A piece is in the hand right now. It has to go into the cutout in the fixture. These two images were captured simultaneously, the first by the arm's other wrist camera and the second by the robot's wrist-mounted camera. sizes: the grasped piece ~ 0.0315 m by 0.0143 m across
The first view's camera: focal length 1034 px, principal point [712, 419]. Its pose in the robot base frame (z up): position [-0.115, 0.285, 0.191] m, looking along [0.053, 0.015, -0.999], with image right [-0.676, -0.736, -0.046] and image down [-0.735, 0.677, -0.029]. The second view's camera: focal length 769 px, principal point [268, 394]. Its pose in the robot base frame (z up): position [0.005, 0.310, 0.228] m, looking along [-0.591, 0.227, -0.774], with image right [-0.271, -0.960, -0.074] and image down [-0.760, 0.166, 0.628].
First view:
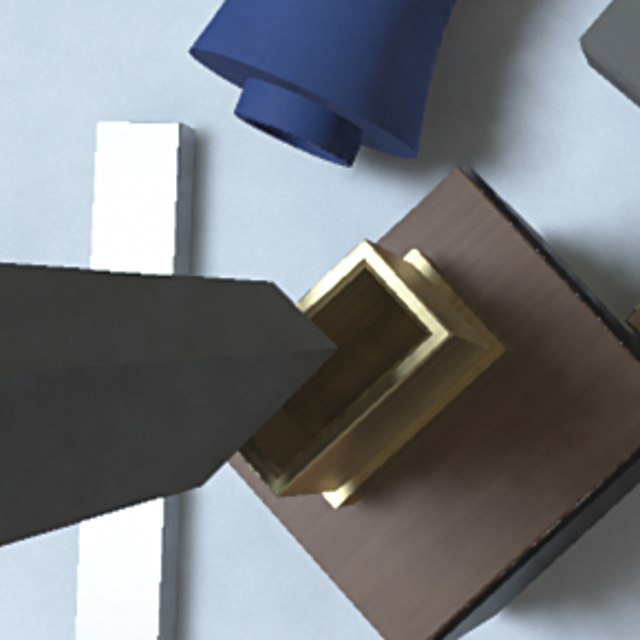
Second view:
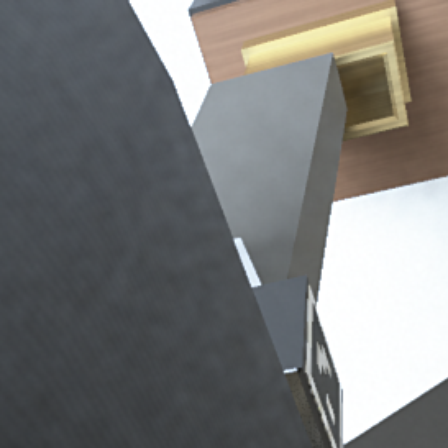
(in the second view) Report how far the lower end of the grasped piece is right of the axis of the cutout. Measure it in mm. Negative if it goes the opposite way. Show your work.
Tip at [279, 94], cutout at [325, 104]
Gap along the axis ≈ 2.1 mm
Pushed straight in, it lands at [279, 91]
Its miss has a component of 47.4 px left
Scale that way ≈ 3.97 px/mm
Offset = 47.4 / 3.97 = 11.9 mm
Answer: -11.9
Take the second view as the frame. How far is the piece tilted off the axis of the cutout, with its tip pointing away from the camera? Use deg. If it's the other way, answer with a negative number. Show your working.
Tip at [279, 94]
50 mm back along its center line: [247, 201]
If it were straight, that would be at [263, 176]
The difference has a component of 27.1 px away from the camera
At about 4.67 px/mm, that's 27.1 / 4.67 = 5.8 mm
Its rear end leans asin(5.8 / 50) = 7° that way, so its tip points toward the camera
Answer: -7
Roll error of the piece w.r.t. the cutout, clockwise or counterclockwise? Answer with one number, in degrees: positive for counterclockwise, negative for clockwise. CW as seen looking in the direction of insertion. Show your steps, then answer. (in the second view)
Across its tip, its midline runs from [224, 108] to [335, 80]
Matched to the cutout, that would run from [224, 107] to [336, 81]
So it's rolled about 1° counterclockwise
Answer: 1
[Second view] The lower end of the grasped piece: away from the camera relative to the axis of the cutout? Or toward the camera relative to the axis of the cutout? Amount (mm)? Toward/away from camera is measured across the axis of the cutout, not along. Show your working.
The second view: tip at [279, 94], cutout at [325, 104]
The first view: tip at [241, 384], cutout at [320, 367]
Let g be the gap along the axis, d the offset away from the second view's camera, and s the offset to the right in the second view
s ≈ -11.9 mm
In the second view it looks -2.0 mm out along the axis: 0.32 g + 0.95 d + 0.09 s = -2.0
In the first view it looks 10.9 mm out along the axis: 0.4 g - 0.48 d - 0.78 s = 10.9
Solving: g = 2.0 mm, d = -1.7 mm
Answer: toward, 1.7 mm
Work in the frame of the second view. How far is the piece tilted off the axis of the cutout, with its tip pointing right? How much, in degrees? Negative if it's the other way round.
3
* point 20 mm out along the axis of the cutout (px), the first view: [259, 356]
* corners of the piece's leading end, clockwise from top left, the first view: [276, 292], [330, 347], [206, 474], [153, 420]
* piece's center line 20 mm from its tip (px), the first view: [168, 394]
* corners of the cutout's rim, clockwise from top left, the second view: [256, 91], [383, 57], [394, 117], [272, 147]
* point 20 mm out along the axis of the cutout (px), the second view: [324, 133]
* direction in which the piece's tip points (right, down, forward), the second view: [0.14, -0.71, 0.69]
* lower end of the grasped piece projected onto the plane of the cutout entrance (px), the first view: [248, 385]
